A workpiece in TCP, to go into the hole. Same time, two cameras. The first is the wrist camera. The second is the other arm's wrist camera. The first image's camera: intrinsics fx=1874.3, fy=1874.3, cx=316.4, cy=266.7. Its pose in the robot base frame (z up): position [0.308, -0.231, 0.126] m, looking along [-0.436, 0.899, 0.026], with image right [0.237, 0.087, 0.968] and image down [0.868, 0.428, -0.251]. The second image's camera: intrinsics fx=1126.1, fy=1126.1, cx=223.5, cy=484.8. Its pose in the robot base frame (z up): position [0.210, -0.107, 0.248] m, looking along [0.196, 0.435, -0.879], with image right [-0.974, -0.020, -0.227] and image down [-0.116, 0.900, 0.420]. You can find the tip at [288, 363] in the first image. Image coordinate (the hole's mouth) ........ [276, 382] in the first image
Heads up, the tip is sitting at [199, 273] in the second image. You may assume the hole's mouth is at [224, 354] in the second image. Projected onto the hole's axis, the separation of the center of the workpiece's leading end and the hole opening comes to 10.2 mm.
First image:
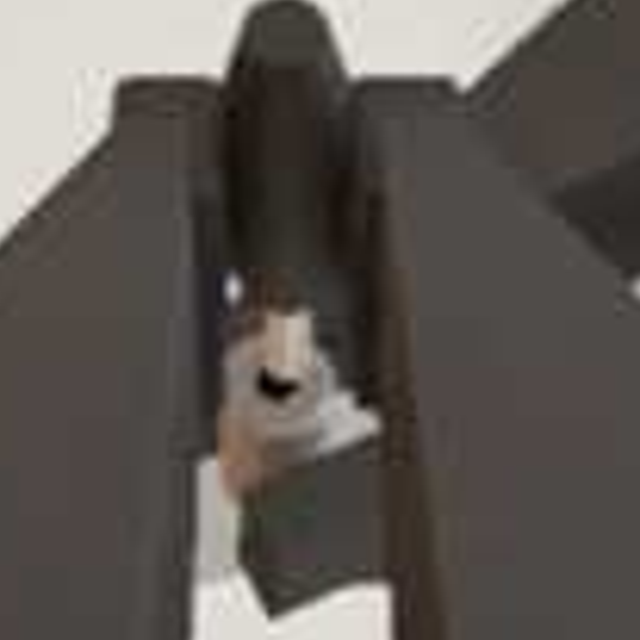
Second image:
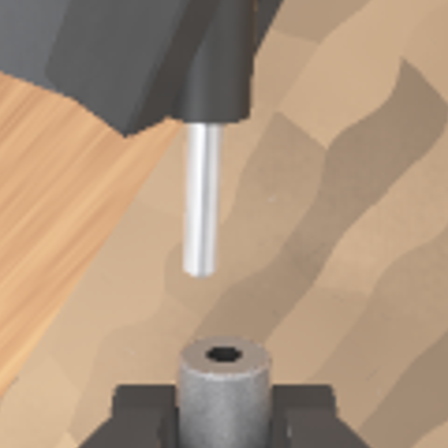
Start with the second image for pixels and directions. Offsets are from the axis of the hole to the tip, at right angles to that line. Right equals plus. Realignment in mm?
2.9 mm

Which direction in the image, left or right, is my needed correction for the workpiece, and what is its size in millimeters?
Right, 2.9 mm

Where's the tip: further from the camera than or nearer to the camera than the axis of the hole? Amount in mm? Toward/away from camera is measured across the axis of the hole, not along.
further, 0.3 mm

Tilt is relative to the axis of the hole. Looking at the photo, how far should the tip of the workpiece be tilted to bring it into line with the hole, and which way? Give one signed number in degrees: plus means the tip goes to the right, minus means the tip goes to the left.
2°

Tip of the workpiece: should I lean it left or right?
Right.

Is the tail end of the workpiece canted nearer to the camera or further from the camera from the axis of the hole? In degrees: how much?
further, 1 deg
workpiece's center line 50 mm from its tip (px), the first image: [285, 32]
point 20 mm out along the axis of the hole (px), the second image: [225, 189]
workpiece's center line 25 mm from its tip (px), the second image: [208, 42]
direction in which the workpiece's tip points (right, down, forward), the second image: [-0.05, 0.84, 0.54]
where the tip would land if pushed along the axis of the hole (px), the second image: [200, 353]
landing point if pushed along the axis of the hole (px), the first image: [286, 408]
